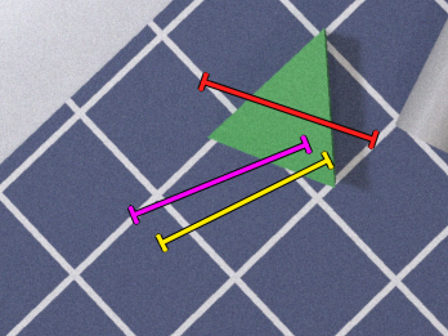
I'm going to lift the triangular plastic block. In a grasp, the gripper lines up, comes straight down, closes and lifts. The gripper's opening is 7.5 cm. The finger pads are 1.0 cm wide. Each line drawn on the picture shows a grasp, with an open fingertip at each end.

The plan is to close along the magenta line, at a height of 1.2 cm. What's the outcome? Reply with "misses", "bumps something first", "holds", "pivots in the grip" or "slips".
bumps something first
